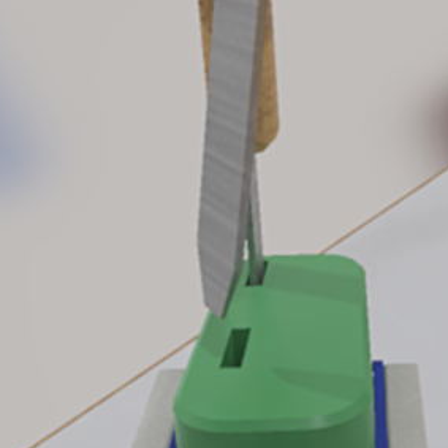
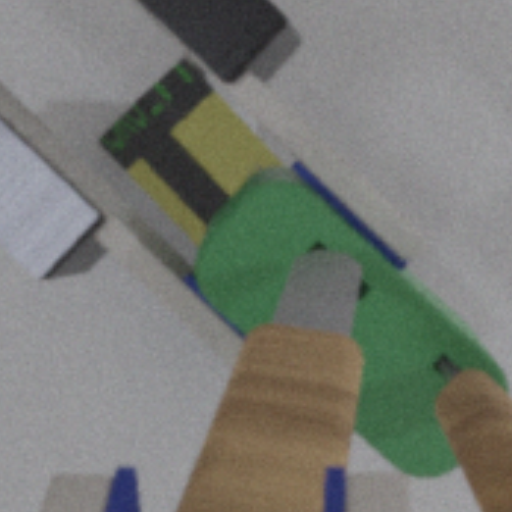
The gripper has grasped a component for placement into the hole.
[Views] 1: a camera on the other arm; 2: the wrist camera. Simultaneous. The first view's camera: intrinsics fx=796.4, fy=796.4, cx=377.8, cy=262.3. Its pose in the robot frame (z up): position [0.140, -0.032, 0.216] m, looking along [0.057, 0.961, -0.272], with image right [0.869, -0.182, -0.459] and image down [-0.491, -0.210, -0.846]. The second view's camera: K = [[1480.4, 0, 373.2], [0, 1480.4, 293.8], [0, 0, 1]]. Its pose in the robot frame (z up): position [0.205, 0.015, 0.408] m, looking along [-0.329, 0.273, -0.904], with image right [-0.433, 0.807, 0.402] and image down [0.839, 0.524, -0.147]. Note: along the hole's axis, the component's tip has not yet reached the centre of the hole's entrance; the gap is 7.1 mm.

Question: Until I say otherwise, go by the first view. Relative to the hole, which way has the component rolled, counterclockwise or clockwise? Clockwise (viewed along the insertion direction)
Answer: Counterclockwise
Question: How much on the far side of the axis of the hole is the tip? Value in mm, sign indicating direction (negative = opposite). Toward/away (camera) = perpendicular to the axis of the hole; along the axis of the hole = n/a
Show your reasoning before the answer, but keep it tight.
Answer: Tip at x=214, y=311, hole at x=236, y=347
Gap along the axis ≈ 7.1 mm
Pushed straight in, it lands at x=219, y=360
Its miss has a component of 10.9 px closer to the camera
Scale that way ≈ 3.28 px/mm
Offset = 10.9 / 3.28 = 3.3 mm
Final answer: -3.3
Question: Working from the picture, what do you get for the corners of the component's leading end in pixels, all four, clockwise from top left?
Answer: x=204, y=304, x=208, y=304, x=224, y=318, x=220, y=319
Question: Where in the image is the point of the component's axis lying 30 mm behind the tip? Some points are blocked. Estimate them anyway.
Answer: x=233, y=80
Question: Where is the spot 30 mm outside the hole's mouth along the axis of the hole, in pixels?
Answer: x=216, y=131
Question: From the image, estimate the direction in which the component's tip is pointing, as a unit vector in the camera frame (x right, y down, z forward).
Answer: [-0.14, 0.93, 0.33]
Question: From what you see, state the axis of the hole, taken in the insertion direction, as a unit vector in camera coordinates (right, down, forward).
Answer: [0.02, 0.94, 0.35]
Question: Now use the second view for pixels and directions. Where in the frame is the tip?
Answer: x=331, y=253
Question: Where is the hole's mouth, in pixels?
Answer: x=339, y=270
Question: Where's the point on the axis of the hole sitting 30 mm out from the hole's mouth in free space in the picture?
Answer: x=348, y=298
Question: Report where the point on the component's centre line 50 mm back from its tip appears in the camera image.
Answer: x=306, y=349
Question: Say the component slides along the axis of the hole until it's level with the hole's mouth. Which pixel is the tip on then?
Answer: x=330, y=247
